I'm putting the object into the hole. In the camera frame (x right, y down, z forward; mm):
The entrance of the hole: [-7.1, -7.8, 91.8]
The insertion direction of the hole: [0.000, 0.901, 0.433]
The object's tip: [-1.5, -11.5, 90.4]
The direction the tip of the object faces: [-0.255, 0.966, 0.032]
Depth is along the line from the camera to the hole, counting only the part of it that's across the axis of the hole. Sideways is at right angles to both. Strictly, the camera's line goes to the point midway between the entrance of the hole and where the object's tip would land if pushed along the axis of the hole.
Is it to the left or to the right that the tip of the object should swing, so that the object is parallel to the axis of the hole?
right
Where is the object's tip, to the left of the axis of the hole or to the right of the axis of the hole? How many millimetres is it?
right, 5.7 mm
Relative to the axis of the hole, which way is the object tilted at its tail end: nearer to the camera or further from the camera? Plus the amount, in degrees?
further, 23°
